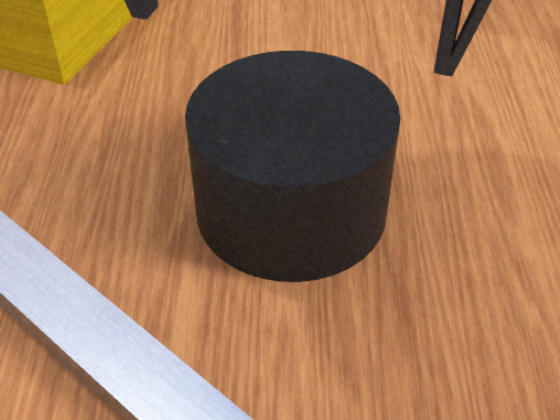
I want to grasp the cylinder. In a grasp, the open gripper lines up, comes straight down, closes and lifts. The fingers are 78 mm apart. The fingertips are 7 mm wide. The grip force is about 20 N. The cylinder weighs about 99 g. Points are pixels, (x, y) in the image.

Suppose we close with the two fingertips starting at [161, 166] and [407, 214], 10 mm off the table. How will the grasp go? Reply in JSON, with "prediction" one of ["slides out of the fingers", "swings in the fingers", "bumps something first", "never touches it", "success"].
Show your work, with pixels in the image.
Way in: clear.
The fingers overlap it by 28 mm from their tips.
Width at the pads: 59 mm
Once gripped, the pads press on it head-on.
Weight: about 99 g
Center of mass: [291, 162], 4 mm horizontally from the middle of where it's gripped
The pads can hold that.
Answer: {"prediction": "success"}
